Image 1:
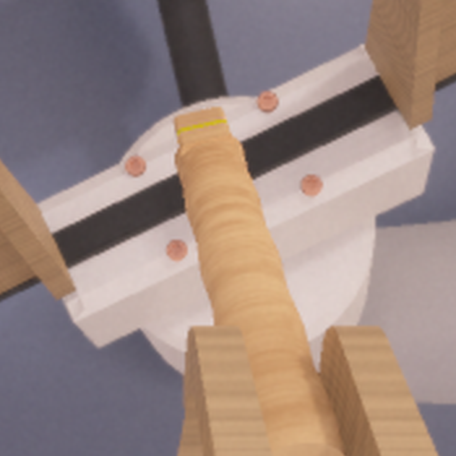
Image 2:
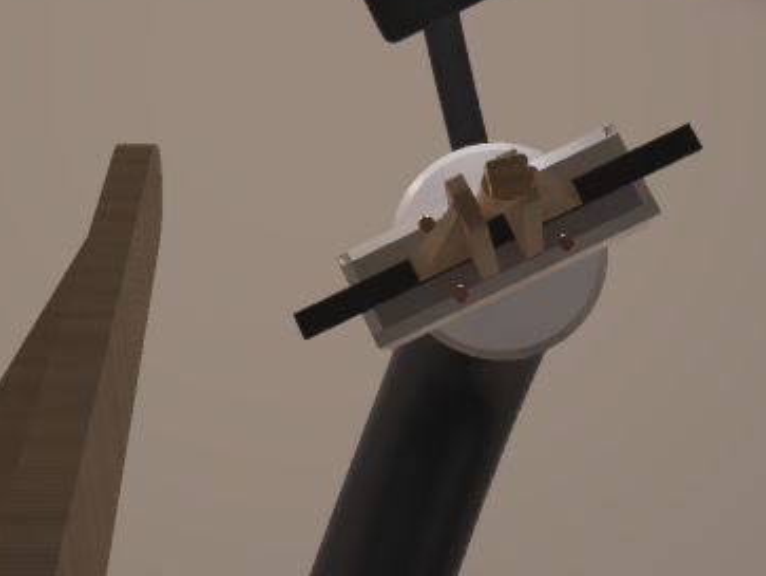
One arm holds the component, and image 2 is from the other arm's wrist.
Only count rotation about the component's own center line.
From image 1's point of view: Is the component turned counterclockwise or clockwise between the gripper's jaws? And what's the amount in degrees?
14° counterclockwise
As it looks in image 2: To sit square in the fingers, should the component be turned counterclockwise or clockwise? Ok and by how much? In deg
14° counterclockwise
